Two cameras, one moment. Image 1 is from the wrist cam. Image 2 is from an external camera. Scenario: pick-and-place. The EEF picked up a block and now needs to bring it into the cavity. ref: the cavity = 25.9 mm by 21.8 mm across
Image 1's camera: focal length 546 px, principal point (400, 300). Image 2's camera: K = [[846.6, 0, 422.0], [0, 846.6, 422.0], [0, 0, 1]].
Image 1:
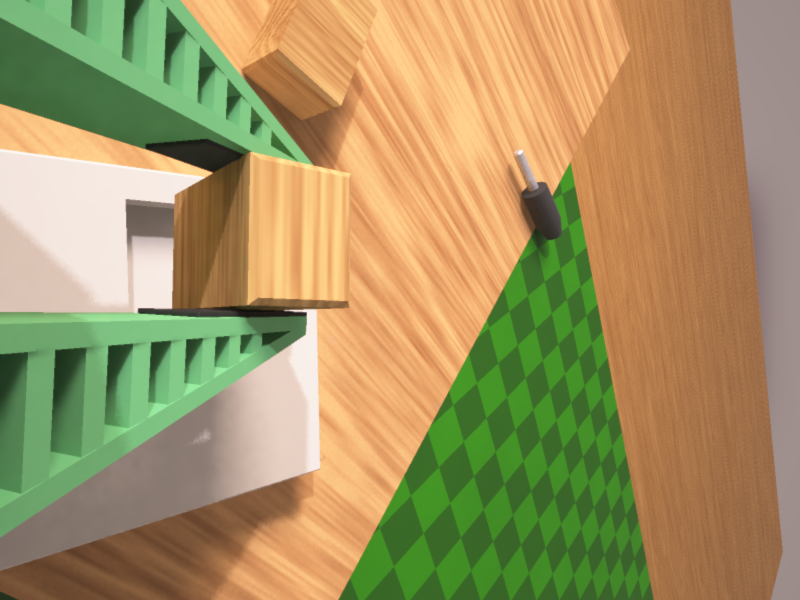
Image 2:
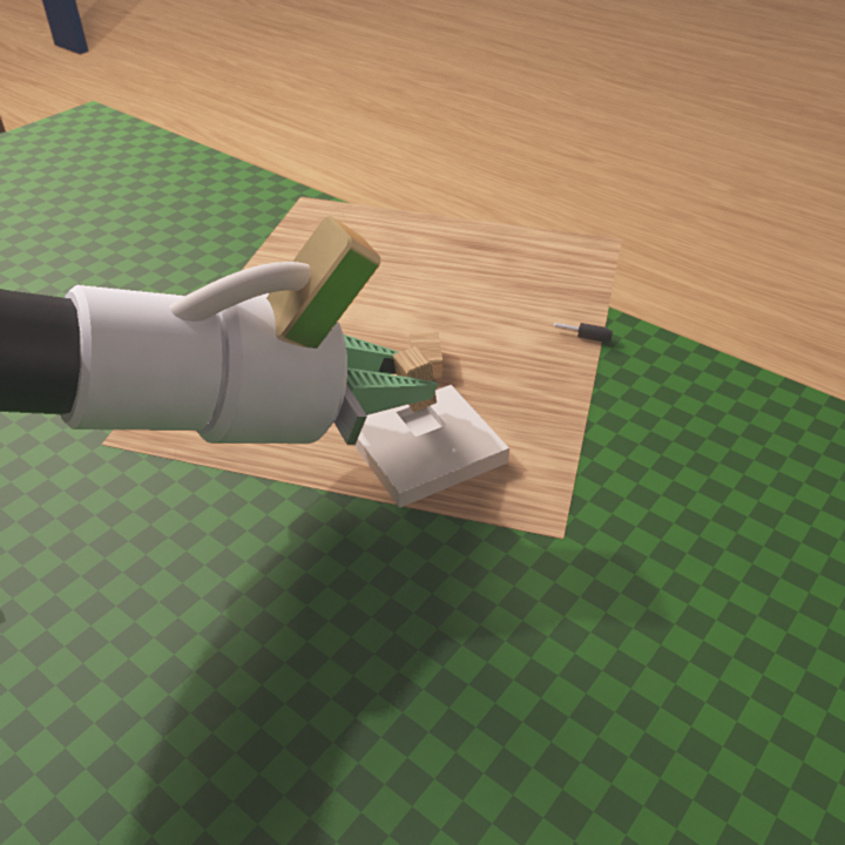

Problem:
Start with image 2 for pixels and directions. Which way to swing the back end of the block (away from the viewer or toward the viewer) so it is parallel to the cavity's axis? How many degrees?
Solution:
Away, 1°
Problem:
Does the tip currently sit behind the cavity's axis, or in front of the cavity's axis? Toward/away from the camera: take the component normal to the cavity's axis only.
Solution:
Behind
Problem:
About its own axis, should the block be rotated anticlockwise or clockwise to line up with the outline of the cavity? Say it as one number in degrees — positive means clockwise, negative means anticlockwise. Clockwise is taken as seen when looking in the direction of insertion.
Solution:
-4
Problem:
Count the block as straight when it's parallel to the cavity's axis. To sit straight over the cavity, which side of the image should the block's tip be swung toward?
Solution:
Left
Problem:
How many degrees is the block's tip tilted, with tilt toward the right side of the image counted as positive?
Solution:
7°
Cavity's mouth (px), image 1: (184, 269)
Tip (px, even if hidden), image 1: (216, 256)
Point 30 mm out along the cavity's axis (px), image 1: (266, 262)
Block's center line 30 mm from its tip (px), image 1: (296, 236)
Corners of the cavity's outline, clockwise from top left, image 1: (125, 198), (232, 209), (235, 329), (129, 337)
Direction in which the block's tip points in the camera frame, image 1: [-0.64, 0.03, 0.77]
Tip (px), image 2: (418, 399)
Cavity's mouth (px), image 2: (420, 418)
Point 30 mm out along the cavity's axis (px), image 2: (420, 380)
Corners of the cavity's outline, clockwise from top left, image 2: (395, 412), (425, 400), (446, 424), (415, 436)
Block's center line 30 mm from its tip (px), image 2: (412, 361)
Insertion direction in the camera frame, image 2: [0.00, 0.74, 0.67]
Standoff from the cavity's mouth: 14 mm
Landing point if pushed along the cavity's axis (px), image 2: (418, 416)
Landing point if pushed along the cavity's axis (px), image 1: (182, 259)
